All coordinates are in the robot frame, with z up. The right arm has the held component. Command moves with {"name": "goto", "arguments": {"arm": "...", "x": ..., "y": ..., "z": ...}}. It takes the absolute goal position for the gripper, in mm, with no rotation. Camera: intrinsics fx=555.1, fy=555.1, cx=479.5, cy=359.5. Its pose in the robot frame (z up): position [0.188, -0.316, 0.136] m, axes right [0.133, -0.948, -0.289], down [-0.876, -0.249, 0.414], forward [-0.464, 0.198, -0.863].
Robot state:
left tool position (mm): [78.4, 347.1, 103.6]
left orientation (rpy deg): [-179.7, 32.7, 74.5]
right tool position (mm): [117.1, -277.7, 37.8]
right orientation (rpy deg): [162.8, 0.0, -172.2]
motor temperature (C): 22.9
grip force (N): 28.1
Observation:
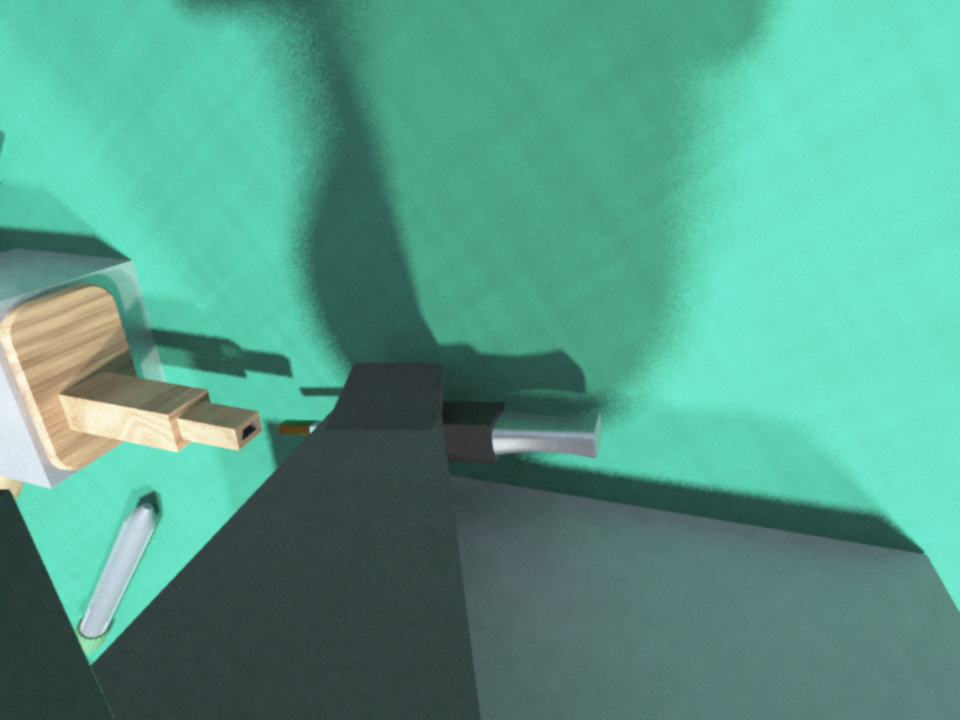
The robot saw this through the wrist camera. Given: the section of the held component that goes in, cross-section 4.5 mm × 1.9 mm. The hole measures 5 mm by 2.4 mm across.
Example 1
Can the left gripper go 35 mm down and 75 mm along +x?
{"name": "goto", "arguments": {"arm": "left", "x": 153.4, "y": 347.1, "z": 68.6}}
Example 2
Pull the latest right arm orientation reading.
[162.8, 0.0, -172.2]
